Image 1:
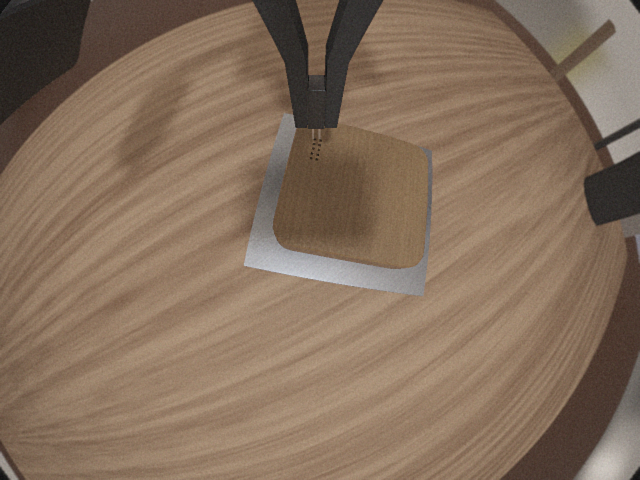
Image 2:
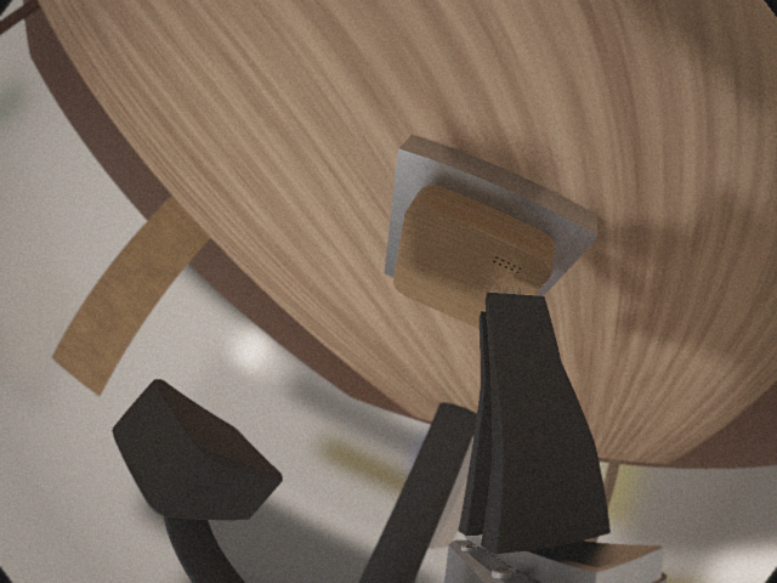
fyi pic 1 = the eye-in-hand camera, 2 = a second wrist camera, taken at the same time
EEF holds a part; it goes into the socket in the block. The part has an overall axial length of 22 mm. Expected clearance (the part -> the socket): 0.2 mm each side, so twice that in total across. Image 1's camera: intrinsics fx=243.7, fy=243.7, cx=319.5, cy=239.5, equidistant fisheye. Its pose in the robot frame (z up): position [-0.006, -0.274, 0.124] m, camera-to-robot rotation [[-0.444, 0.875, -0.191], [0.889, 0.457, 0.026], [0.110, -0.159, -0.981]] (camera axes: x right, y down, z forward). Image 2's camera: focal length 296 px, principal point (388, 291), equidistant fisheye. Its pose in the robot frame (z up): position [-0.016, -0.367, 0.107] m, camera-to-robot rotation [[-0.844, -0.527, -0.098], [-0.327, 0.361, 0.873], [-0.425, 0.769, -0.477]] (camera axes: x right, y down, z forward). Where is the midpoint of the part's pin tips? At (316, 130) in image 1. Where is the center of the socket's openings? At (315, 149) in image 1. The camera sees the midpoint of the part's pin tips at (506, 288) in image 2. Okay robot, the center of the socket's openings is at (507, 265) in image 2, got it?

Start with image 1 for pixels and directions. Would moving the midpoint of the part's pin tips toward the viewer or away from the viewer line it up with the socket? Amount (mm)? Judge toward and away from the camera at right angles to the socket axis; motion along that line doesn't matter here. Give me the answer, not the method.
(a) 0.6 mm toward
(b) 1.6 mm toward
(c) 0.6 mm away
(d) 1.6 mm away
b
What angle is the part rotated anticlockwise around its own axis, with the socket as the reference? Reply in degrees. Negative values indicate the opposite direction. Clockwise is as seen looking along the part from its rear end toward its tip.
+9
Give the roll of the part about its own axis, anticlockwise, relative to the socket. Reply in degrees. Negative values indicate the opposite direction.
+9
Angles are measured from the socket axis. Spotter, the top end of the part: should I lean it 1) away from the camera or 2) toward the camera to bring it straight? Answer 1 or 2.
2
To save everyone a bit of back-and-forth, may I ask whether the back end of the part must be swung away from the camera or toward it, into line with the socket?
Toward
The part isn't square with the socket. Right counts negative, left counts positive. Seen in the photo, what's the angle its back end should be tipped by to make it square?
-8°
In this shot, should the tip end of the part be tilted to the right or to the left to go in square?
It should be tilted to the left.
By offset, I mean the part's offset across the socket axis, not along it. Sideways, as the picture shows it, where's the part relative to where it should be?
Too far left
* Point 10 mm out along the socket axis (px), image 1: (318, 136)
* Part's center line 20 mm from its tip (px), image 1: (316, 87)
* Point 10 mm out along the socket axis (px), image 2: (502, 284)
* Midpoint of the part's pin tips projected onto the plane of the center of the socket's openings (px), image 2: (512, 265)
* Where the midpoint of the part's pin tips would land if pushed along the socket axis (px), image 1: (313, 145)
